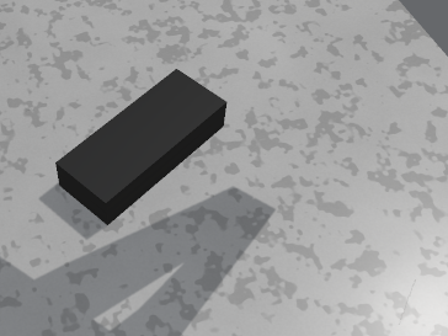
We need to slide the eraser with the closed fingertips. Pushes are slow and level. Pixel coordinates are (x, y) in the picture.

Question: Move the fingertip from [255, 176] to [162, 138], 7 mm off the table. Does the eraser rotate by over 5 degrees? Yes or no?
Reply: Yes

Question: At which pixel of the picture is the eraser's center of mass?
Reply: [143, 143]
